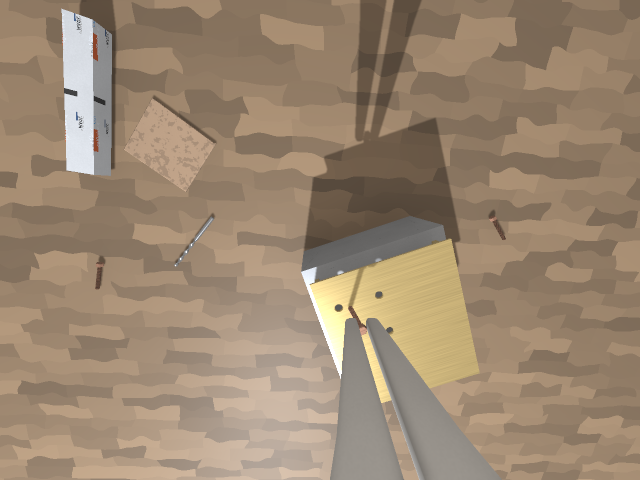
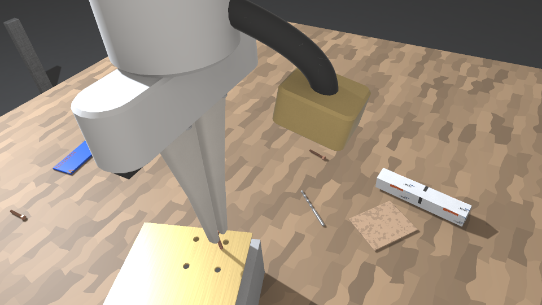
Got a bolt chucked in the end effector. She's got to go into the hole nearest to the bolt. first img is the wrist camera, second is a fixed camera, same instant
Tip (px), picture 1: (350, 308)
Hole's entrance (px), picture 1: (338, 308)
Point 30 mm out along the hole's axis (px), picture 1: (346, 339)
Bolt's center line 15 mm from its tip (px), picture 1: (357, 321)
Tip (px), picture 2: (221, 248)
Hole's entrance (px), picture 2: (225, 242)
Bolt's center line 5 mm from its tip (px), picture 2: (220, 244)
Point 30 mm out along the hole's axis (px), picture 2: (220, 218)
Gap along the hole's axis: 0.7 mm
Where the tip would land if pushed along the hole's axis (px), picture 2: (221, 248)
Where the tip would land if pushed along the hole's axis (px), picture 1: (350, 307)
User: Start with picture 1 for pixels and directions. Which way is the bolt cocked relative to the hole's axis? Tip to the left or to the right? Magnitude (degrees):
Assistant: 6 degrees left
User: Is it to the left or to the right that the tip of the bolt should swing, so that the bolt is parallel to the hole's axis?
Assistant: Right
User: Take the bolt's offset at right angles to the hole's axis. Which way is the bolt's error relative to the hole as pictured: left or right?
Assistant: Right
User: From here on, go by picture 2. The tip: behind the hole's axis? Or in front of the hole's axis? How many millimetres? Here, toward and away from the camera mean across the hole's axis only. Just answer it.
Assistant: 5.0 mm in front
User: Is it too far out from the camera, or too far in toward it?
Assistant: Too far in toward the camera, 5.0 mm.
